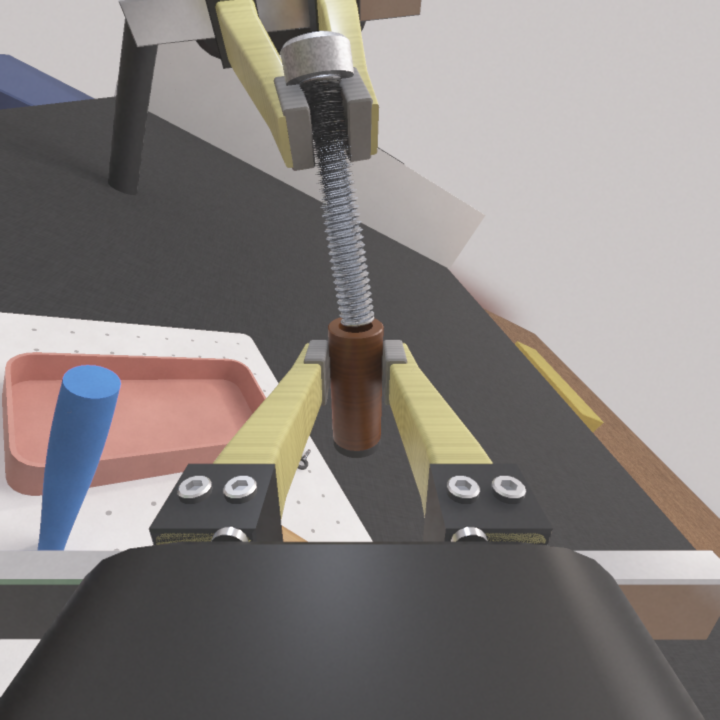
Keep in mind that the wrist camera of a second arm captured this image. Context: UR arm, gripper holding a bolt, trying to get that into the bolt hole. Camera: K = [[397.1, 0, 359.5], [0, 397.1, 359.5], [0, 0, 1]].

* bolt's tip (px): (357, 320)
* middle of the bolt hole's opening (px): (355, 325)
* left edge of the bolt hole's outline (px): (338, 325)
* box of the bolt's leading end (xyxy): [341, 315, 374, 327]
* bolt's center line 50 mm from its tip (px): (332, 160)
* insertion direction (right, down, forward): [0.01, 0.88, 0.48]
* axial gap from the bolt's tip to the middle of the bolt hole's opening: 3.7 mm
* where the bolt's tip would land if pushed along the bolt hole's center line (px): (357, 330)
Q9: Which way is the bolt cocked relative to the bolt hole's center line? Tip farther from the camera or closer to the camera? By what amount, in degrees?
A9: closer, 4°
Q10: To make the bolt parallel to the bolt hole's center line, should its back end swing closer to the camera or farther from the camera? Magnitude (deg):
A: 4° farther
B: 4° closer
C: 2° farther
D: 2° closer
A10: B
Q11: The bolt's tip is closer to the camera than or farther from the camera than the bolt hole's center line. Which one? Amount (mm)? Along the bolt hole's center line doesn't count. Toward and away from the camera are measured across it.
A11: closer, 4.3 mm
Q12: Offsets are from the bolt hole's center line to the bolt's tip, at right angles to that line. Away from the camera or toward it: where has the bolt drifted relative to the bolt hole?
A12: Toward it
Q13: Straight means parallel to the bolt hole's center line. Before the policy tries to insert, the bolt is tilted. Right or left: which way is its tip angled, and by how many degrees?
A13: Right, 8 degrees
